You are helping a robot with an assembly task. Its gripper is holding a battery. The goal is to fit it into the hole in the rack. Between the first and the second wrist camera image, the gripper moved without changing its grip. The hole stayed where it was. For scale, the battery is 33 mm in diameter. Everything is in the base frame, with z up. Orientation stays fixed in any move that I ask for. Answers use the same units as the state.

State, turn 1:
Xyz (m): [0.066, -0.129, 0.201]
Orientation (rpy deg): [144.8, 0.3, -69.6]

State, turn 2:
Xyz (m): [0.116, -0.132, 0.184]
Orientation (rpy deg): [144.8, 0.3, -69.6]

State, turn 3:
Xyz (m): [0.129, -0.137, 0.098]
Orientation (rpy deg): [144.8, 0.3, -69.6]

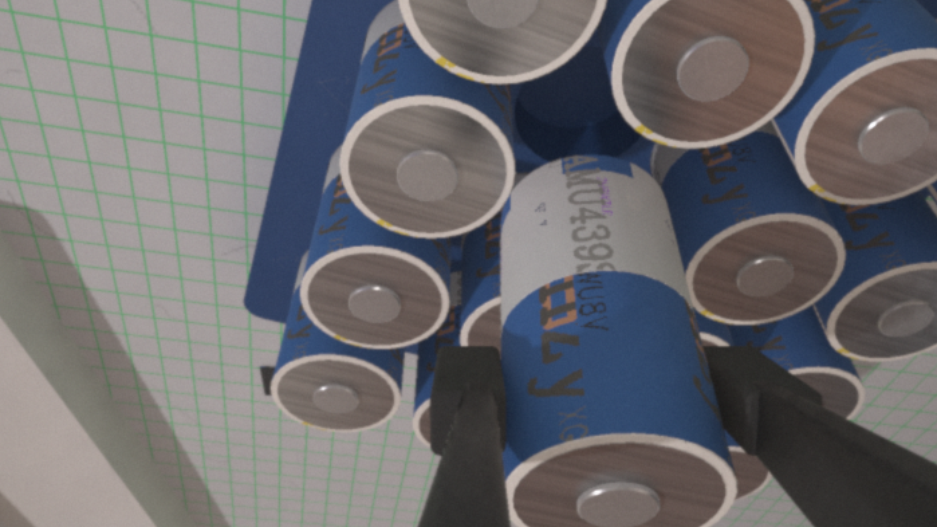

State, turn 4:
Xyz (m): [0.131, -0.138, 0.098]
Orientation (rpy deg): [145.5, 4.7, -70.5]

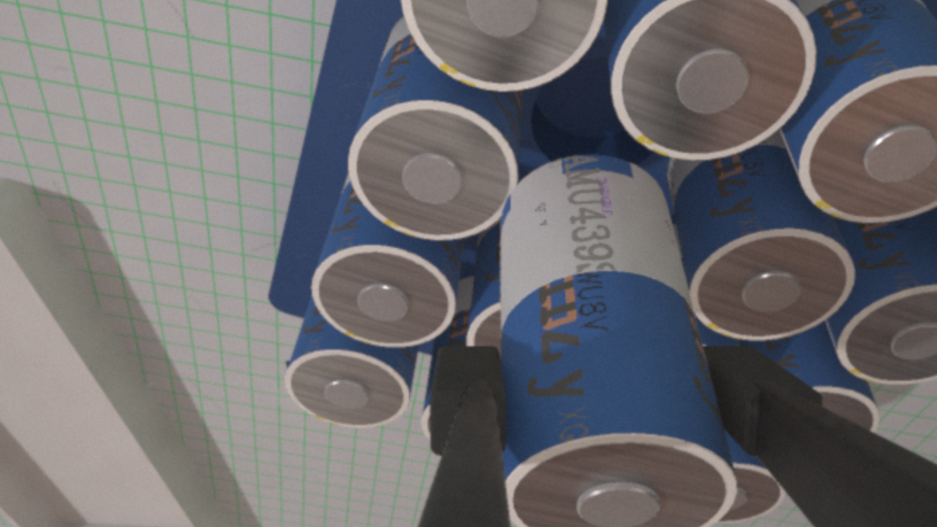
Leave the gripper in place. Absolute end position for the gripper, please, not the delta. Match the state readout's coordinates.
[0.131, -0.138, 0.098]
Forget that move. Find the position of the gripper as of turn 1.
[0.066, -0.129, 0.201]
